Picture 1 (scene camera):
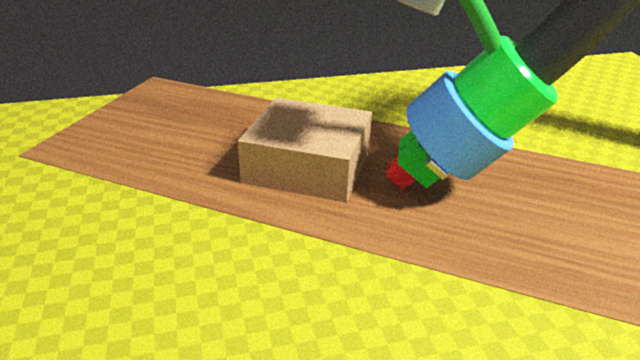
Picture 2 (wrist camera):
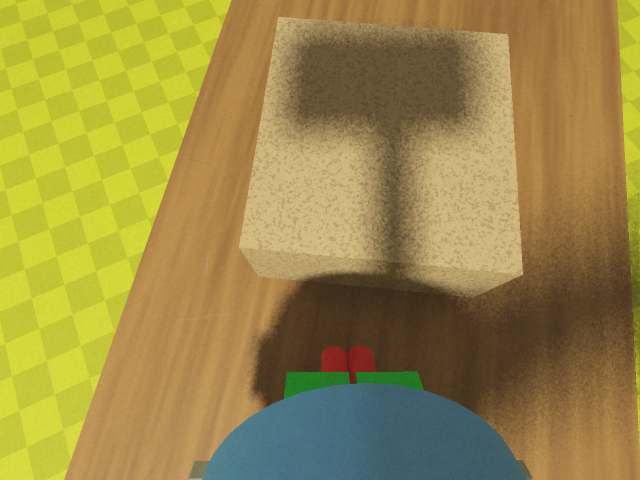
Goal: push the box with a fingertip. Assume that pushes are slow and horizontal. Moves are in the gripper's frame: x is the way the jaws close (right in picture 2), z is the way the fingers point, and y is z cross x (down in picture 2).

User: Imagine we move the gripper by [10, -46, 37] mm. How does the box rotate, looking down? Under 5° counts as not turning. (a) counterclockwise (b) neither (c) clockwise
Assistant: b

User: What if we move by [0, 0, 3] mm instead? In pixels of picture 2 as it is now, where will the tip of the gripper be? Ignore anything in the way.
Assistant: [345, 363]
